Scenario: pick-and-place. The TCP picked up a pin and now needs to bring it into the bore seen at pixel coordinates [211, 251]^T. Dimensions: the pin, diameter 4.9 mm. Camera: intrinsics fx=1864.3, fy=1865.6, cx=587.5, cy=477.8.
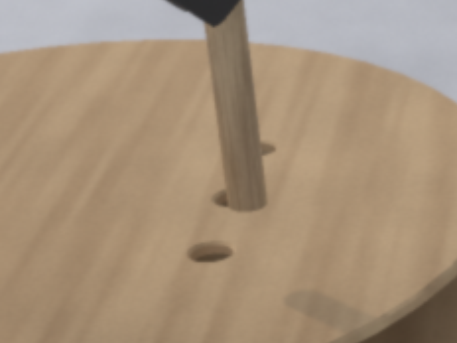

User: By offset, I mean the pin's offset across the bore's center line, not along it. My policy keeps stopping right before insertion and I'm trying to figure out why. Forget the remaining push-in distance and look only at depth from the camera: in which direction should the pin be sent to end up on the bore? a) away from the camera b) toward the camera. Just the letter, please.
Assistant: a
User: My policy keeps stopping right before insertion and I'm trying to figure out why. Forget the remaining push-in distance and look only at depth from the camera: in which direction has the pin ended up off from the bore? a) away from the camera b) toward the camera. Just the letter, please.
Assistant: b
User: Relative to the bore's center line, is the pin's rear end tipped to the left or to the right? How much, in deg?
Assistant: right, 1 degree
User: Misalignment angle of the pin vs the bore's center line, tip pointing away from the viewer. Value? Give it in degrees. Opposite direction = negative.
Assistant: 0
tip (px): [247, 203]
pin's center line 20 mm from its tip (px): [228, 46]
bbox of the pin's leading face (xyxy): [227, 195, 267, 212]
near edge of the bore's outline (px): [212, 260]
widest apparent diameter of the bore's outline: 43 px
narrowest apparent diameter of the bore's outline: 18 px
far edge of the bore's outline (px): [210, 242]
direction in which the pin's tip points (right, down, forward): [0.02, 0.84, 0.54]
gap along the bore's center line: 10 mm
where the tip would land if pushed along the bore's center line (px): [258, 277]
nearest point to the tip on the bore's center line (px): [199, 179]
